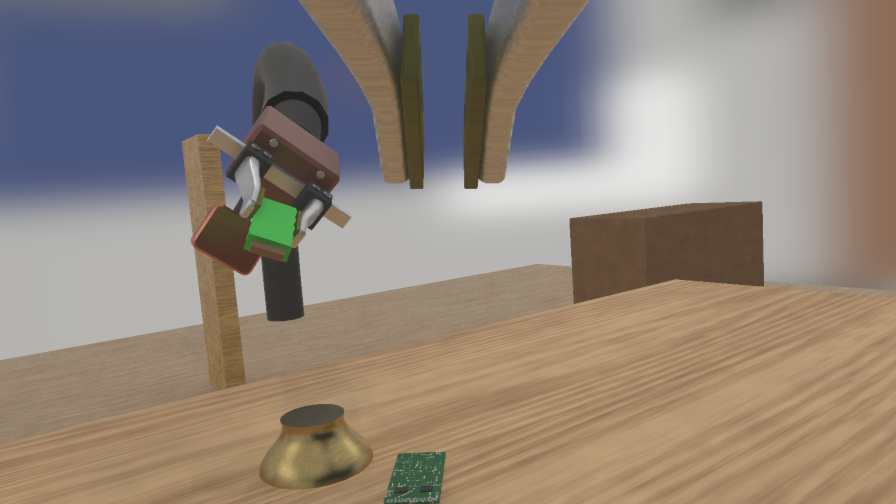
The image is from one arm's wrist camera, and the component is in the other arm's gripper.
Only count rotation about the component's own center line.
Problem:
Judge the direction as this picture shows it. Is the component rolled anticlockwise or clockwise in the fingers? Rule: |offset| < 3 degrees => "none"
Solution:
anticlockwise

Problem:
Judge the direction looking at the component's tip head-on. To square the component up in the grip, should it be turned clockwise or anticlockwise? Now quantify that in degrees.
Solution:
16 degrees clockwise
